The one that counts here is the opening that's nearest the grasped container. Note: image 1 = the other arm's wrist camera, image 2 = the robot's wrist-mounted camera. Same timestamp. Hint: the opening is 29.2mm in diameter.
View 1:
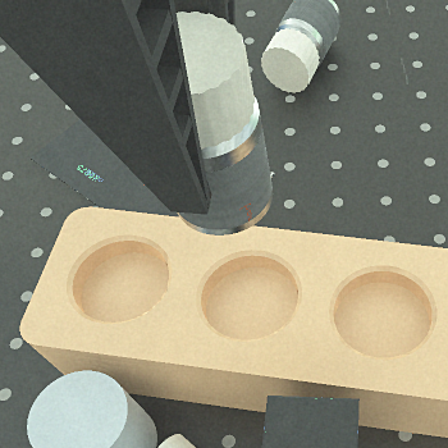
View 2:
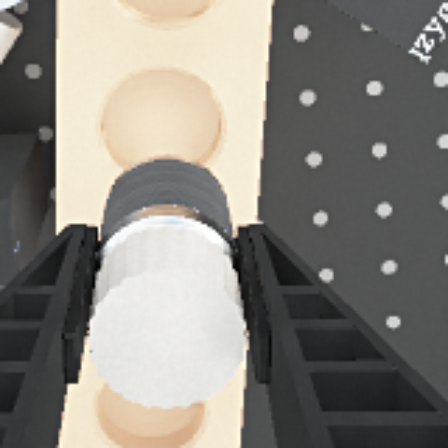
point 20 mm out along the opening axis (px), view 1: [237, 256]
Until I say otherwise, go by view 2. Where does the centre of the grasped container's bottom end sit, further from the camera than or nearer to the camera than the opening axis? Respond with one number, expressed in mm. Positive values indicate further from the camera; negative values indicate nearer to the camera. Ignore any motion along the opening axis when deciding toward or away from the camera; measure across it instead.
+0.6
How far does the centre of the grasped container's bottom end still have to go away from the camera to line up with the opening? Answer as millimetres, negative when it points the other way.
-0.6
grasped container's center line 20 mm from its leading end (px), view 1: [207, 137]
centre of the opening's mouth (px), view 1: [249, 294]
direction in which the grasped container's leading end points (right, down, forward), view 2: [0.00, -0.24, 0.97]
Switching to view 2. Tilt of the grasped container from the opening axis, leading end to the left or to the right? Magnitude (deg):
0 deg
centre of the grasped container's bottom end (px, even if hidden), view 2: [166, 207]
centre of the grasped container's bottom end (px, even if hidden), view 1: [225, 200]
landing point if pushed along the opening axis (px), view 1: [251, 290]
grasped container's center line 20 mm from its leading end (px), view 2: [166, 263]
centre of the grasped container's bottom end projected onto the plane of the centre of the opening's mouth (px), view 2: [166, 131]
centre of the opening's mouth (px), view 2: [161, 128]
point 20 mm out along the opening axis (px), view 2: [160, 160]
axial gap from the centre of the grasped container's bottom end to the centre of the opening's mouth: 41.1 mm
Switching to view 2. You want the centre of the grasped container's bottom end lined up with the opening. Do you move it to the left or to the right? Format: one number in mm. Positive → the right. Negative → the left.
-1.3
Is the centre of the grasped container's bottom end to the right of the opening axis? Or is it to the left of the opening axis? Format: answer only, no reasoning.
right
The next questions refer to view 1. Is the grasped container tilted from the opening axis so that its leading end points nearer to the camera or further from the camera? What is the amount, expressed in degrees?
0 deg
